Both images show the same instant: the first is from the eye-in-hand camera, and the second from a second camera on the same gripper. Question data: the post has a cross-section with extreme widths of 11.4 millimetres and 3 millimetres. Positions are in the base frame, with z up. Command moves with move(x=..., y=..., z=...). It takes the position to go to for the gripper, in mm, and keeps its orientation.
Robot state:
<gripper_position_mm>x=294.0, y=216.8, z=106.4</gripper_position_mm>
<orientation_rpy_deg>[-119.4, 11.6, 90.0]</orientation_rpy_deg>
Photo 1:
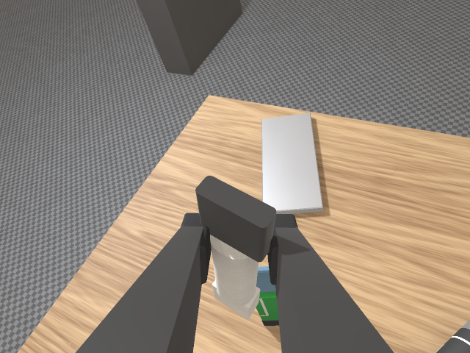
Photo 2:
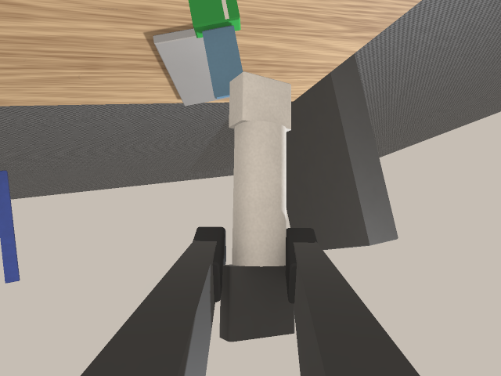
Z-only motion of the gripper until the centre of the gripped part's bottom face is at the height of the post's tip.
move(x=294.0, y=216.8, z=102.8)
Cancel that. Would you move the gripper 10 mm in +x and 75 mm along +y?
move(x=304.0, y=291.8, z=106.4)
